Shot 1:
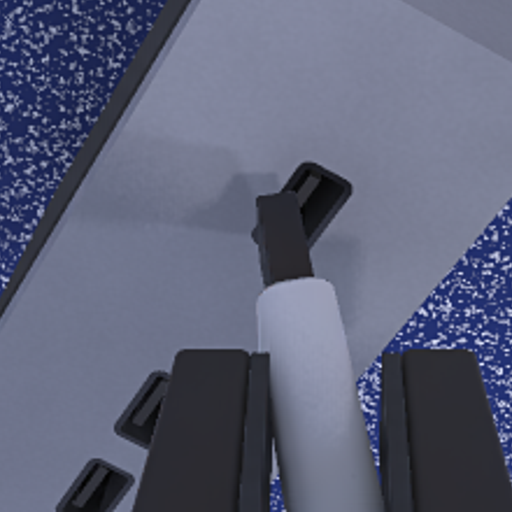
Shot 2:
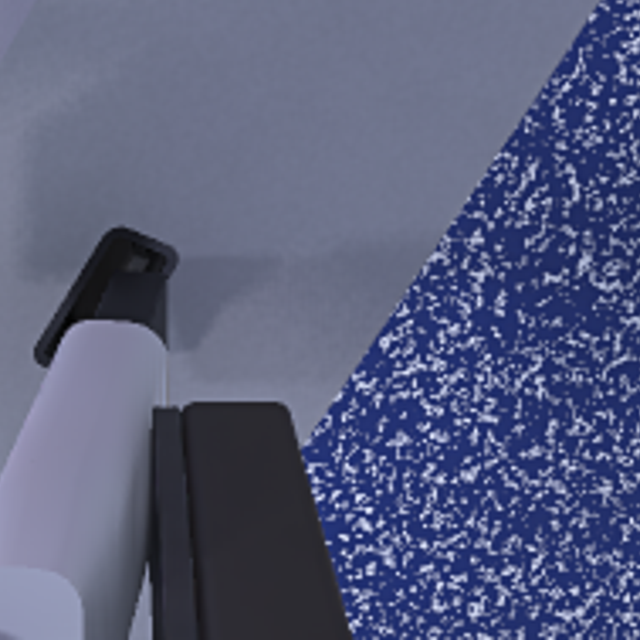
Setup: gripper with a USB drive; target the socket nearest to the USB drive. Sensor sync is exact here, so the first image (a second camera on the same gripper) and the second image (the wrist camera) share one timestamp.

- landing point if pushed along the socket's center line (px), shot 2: [133, 313]
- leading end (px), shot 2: [140, 341]
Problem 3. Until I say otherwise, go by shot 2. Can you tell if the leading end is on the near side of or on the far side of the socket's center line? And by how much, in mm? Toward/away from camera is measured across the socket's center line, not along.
far side, 1.4 mm
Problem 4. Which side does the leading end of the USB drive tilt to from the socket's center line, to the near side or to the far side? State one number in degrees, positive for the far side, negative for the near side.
17
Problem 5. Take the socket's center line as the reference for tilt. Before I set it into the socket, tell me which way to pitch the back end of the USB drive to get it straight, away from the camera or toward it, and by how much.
Away from the camera by 17°
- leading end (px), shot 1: [276, 225]
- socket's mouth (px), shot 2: [105, 306]
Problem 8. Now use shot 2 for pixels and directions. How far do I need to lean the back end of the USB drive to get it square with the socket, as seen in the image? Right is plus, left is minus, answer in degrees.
15°
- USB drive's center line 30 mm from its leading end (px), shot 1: [328, 485]
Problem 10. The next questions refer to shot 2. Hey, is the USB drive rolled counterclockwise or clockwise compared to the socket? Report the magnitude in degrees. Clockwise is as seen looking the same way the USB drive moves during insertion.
counterclockwise, 29 degrees
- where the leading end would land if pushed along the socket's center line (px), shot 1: [281, 204]
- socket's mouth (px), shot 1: [301, 212]
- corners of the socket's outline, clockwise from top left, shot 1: [307, 166], [347, 187], [295, 257], [257, 237]
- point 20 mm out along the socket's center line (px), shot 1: [272, 343]
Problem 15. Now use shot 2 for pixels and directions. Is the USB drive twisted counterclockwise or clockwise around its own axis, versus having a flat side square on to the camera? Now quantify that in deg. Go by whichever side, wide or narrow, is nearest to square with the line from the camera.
counterclockwise, 18 degrees
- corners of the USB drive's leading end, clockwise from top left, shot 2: [113, 267], [168, 272], [166, 415], [112, 410]
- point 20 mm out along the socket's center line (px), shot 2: [146, 481]
